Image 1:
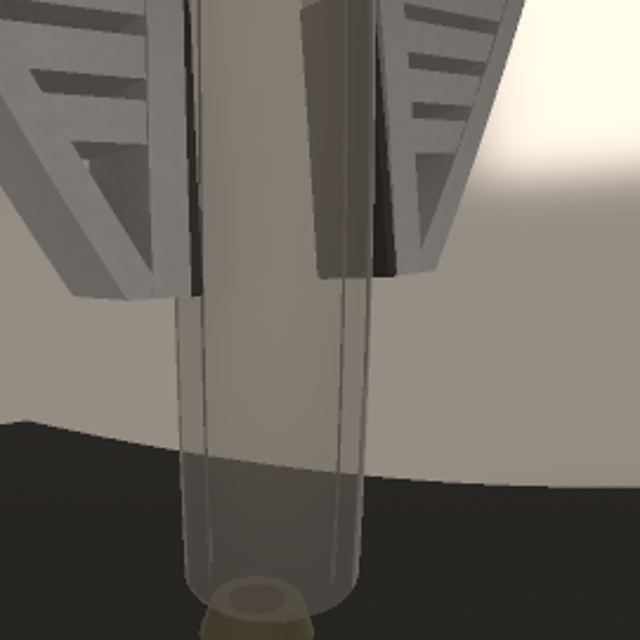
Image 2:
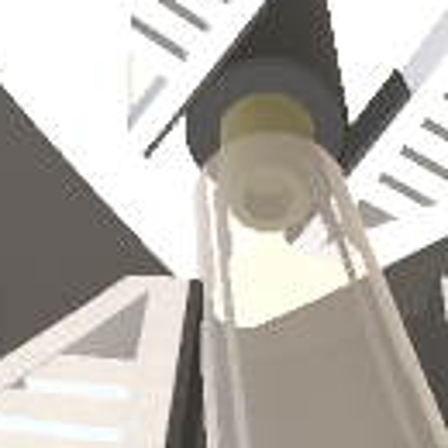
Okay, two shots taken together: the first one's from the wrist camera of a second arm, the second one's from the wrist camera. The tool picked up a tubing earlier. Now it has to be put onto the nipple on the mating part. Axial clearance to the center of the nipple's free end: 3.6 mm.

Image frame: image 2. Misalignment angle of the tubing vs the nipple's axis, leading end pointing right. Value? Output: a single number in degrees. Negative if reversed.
-4.0
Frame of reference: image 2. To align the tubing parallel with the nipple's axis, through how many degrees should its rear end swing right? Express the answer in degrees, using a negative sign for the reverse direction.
-4.0
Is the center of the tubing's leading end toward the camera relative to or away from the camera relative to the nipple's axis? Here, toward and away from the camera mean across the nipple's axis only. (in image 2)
Toward
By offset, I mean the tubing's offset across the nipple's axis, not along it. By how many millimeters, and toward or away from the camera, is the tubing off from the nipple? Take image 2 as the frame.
2.1 mm toward the camera.
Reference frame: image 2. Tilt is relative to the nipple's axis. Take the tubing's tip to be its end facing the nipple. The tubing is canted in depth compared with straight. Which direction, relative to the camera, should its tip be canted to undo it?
Toward the camera
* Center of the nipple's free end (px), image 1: (256, 598)
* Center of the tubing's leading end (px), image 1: (271, 571)
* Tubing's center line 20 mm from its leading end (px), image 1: (272, 331)
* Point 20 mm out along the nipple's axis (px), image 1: (256, 364)
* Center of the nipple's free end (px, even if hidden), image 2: (268, 199)
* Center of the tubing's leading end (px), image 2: (270, 199)
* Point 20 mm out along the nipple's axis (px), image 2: (271, 323)
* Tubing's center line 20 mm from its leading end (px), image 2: (294, 306)
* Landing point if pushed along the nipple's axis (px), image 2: (270, 179)
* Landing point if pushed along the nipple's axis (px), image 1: (271, 609)
